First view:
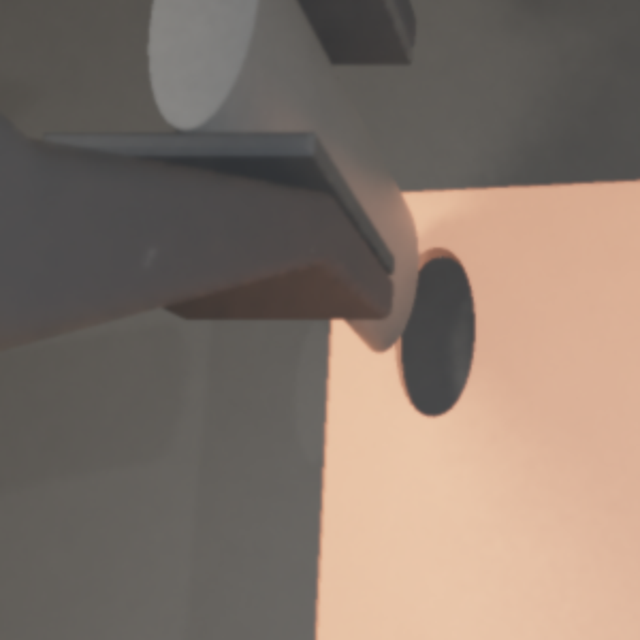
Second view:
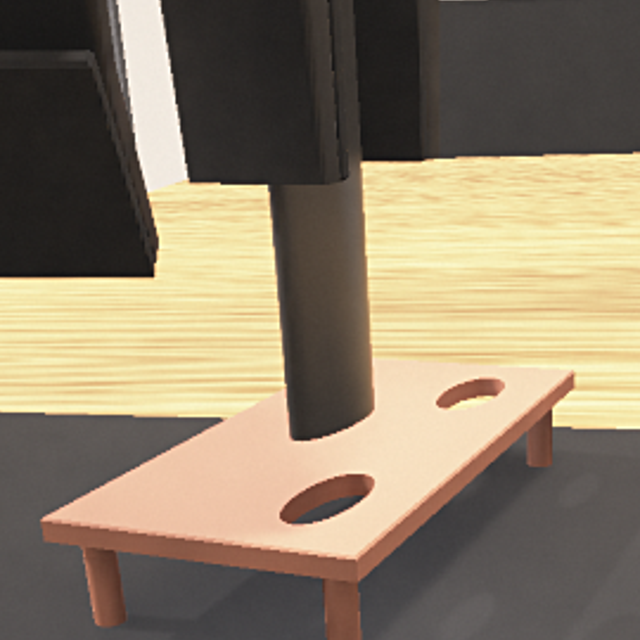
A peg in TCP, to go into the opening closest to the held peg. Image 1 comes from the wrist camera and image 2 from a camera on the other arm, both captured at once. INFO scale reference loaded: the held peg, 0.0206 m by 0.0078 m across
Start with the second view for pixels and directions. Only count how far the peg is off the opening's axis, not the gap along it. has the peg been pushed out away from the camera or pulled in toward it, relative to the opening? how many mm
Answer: pulled in toward the camera, 5 mm
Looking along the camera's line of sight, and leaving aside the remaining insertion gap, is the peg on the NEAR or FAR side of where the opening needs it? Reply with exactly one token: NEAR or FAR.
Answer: NEAR
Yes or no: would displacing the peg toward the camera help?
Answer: No
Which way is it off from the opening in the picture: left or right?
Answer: Right
